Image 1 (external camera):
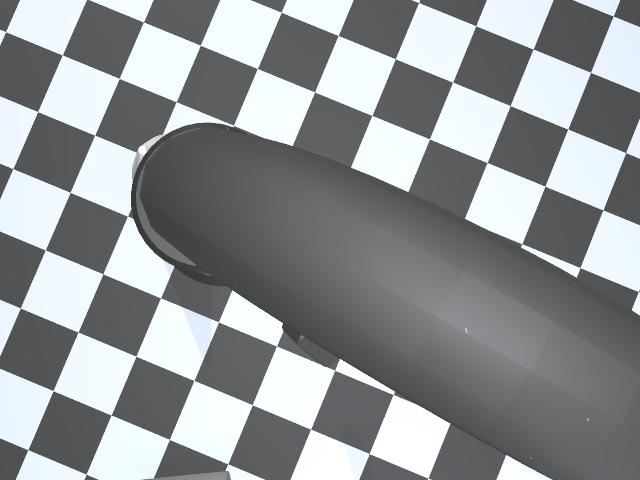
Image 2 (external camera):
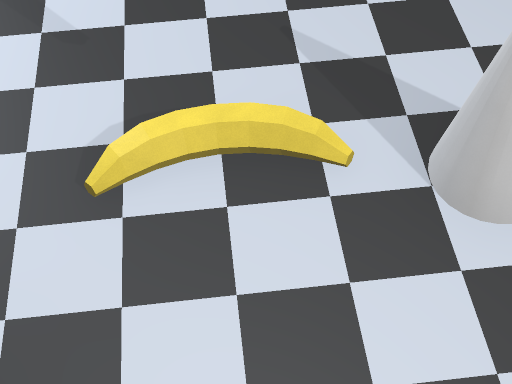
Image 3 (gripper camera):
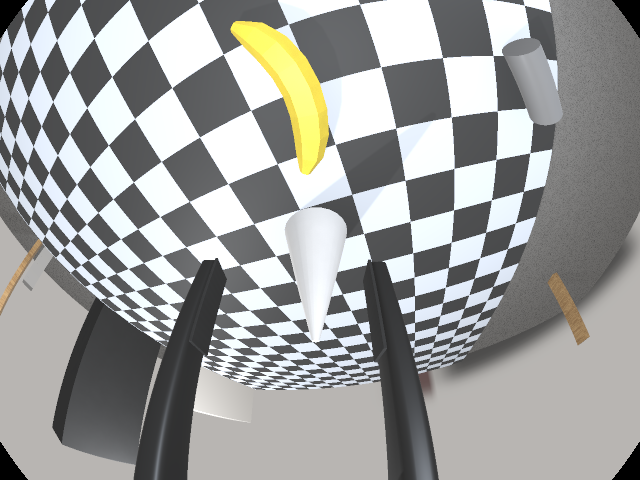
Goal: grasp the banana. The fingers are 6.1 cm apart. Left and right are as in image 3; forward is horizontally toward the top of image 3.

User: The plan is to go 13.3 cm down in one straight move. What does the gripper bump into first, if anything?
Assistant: Nothing
